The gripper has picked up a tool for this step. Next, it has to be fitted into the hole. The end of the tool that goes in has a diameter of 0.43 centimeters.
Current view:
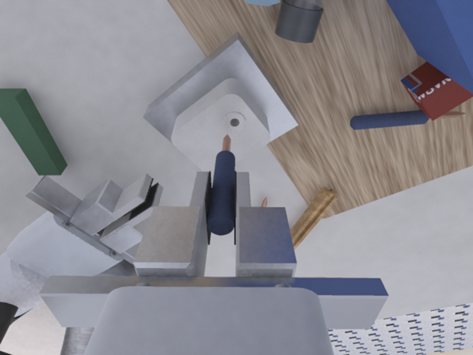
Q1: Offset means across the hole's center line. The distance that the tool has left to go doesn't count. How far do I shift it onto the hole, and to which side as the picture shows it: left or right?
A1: 4.1 mm to the right
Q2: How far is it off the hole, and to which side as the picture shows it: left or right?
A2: 4.1 mm to the left
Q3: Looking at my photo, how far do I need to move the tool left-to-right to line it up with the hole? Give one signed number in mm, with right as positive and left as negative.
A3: +4.1 mm
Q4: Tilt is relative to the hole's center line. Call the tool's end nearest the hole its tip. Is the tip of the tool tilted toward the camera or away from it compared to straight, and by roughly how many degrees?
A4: Away from the camera, 8°
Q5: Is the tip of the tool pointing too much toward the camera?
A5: No
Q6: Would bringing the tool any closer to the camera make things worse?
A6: No
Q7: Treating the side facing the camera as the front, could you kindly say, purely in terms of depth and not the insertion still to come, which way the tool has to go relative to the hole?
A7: Toward the front
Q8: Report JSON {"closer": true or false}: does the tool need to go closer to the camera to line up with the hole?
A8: {"closer": true}
